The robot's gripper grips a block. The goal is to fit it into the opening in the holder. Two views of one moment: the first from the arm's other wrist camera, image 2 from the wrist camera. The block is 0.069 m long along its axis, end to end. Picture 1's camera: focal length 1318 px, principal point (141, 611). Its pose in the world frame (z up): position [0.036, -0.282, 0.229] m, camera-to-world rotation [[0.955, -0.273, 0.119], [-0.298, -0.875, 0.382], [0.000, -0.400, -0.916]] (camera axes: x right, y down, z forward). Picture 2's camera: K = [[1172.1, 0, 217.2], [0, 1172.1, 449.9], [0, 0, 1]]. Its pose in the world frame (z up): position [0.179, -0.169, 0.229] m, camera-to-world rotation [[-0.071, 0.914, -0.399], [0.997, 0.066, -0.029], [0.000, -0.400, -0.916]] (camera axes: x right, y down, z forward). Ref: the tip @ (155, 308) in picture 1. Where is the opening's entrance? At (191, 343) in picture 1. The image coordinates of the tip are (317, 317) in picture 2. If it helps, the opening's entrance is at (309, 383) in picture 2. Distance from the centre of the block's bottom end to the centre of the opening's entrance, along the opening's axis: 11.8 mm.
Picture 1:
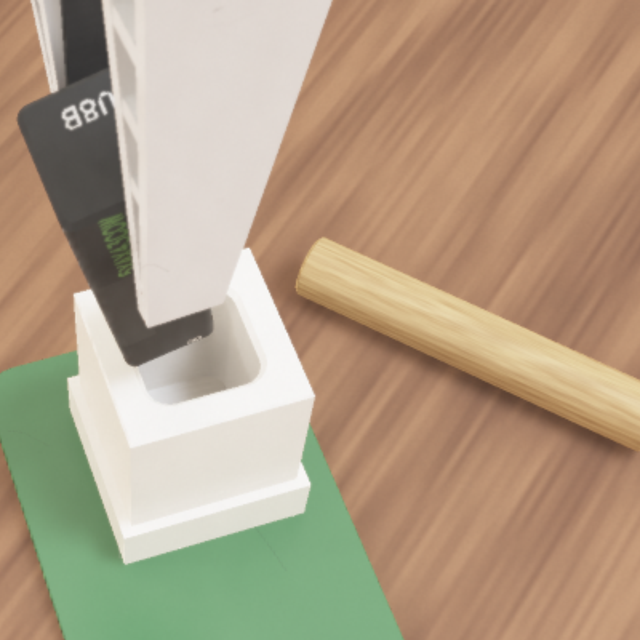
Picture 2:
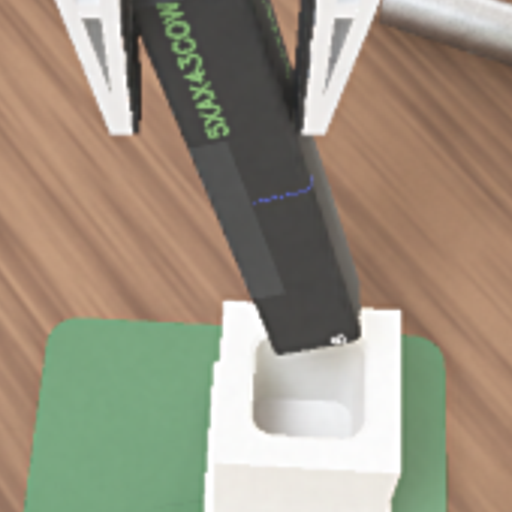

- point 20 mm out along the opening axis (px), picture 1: (196, 267)
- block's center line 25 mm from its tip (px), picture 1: (140, 262)
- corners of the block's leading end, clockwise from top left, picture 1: (99, 287), (178, 252), (211, 330), (131, 365)
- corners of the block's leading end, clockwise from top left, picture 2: (278, 296), (355, 281), (358, 340), (278, 355)
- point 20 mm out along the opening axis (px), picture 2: (318, 327)
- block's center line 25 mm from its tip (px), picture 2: (278, 211)
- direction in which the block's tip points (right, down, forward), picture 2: [0.31, 0.57, 0.76]
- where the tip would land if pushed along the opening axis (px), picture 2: (312, 350)
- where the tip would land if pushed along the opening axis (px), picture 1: (154, 351)
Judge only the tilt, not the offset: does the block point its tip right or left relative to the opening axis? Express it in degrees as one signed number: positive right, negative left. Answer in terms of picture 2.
20
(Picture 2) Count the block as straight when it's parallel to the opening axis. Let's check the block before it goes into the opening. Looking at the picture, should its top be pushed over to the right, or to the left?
Right
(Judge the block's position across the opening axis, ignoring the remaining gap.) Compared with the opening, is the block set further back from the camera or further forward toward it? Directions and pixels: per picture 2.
Further back
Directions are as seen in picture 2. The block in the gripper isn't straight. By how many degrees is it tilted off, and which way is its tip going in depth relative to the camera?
10°, tip toward the camera
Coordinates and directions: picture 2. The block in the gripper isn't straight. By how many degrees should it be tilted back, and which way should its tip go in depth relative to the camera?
10°, tip away from the camera
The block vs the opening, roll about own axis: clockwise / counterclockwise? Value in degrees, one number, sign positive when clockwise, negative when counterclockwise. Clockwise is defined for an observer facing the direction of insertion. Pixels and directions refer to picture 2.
-4
